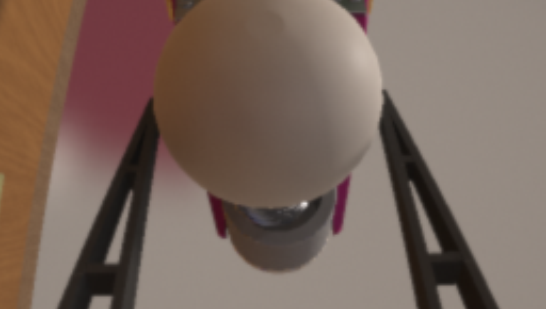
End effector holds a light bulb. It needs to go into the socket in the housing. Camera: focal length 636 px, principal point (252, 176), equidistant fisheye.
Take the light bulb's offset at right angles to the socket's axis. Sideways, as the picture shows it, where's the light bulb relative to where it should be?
Too far left

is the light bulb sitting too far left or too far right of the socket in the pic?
too far left
